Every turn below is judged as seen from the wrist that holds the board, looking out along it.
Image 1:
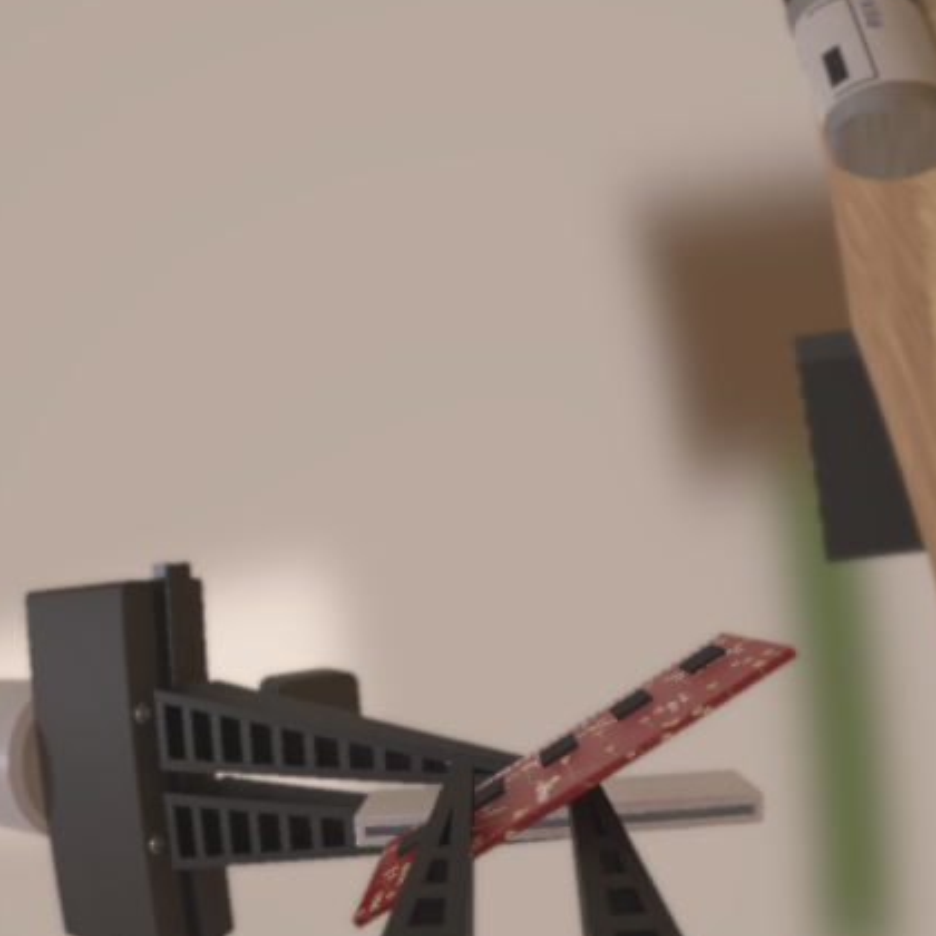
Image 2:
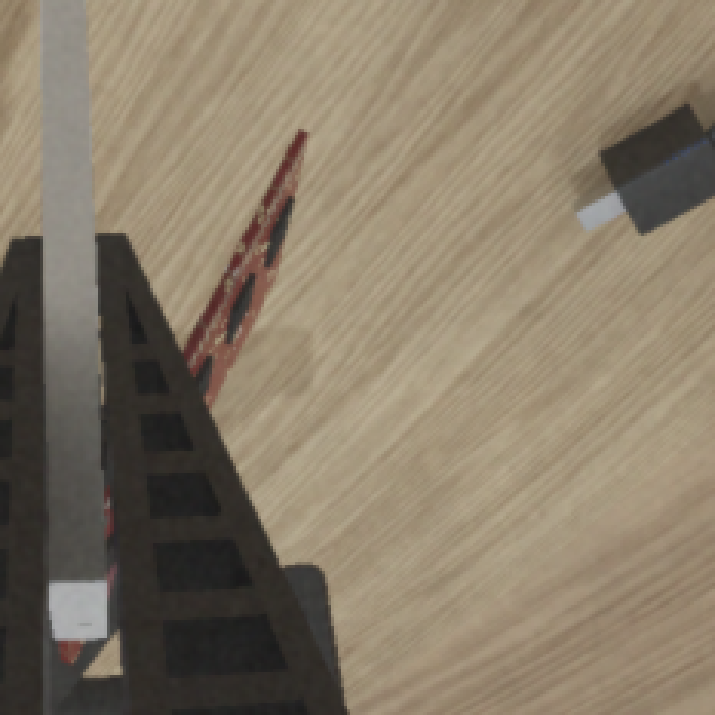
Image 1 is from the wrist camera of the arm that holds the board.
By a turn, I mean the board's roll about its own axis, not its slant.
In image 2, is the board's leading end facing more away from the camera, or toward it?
Toward
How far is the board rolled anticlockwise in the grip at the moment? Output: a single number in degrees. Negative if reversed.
29.2
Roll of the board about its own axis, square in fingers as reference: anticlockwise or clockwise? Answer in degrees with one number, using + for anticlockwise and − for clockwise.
29.2
